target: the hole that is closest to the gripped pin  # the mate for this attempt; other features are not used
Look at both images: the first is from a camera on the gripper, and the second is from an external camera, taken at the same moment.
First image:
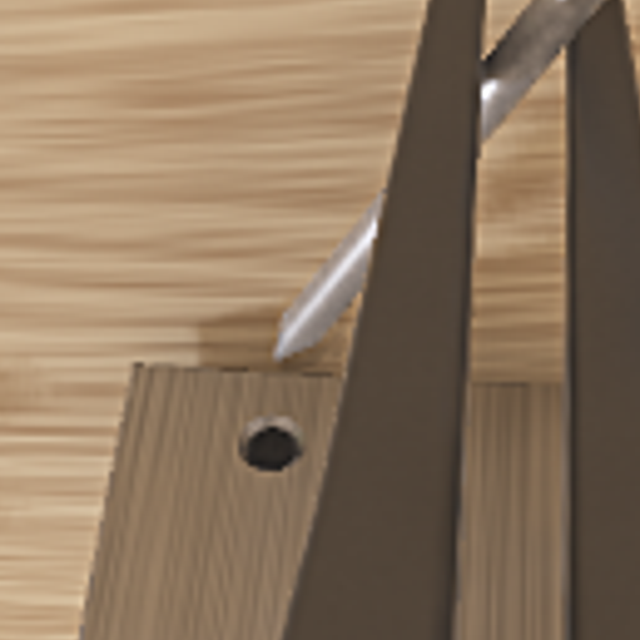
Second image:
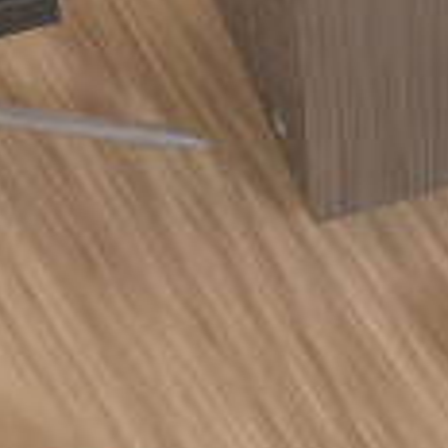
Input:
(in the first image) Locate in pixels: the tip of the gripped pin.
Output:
(277, 356)
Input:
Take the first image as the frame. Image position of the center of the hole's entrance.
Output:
(271, 443)
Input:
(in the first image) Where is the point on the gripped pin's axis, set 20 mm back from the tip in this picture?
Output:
(375, 237)
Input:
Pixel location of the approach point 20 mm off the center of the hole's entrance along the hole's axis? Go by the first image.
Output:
(249, 305)
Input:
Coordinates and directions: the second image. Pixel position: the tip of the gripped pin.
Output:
(209, 143)
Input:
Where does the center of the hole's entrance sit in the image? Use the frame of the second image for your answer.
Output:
(279, 121)
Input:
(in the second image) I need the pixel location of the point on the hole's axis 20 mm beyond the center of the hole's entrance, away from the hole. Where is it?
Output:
(147, 157)
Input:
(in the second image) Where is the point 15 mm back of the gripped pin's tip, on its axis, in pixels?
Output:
(107, 130)
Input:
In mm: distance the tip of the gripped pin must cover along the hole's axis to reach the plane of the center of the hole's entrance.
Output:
10 mm
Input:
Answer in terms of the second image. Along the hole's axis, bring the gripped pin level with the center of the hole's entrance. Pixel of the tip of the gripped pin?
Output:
(277, 124)
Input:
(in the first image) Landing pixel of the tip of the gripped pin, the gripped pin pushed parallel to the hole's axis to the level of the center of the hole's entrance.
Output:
(287, 424)
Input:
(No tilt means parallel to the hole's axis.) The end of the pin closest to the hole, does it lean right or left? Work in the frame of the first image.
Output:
It leans left.
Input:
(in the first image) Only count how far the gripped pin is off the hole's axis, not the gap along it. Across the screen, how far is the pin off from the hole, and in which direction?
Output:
2 mm to the right
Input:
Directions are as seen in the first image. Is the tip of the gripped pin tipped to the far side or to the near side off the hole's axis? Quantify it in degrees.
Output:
10° to the far side
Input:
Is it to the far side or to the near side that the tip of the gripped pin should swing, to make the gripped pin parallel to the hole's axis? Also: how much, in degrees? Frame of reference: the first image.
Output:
10° to the near side
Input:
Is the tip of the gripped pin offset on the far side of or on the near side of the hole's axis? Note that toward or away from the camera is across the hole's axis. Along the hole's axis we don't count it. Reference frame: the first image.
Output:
far side
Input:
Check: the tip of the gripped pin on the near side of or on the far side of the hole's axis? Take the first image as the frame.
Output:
far side
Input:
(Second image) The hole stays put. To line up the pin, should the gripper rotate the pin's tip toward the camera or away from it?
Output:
Rotate the tip 15° away from the camera.
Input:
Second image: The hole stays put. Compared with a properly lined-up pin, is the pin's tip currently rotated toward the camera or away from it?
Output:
The tip is rotated 15° toward the camera.
